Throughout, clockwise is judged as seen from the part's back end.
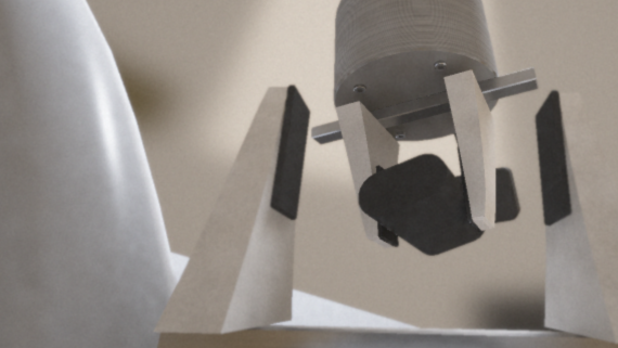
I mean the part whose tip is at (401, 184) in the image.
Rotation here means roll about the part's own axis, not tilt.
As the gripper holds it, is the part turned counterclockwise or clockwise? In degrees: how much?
clockwise, 10 degrees
